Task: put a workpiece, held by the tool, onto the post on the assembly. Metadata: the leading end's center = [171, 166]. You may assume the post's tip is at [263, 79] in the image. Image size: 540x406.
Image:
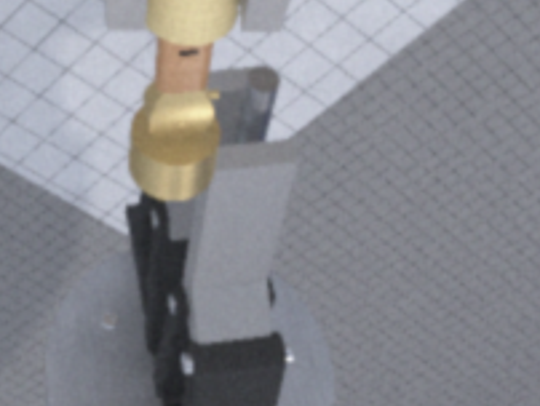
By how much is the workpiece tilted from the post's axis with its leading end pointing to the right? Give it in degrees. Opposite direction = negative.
1
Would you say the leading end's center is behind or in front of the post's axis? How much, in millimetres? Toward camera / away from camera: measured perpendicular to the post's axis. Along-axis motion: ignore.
in front, 27.8 mm
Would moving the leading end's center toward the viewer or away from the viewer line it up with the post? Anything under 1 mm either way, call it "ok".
away
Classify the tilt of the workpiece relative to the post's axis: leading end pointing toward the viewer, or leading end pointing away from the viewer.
toward
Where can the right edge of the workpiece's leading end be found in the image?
[214, 174]
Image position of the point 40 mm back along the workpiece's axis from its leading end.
[189, 2]
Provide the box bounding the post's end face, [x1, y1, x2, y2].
[247, 66, 280, 92]
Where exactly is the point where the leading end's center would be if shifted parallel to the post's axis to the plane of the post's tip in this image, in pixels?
[168, 184]
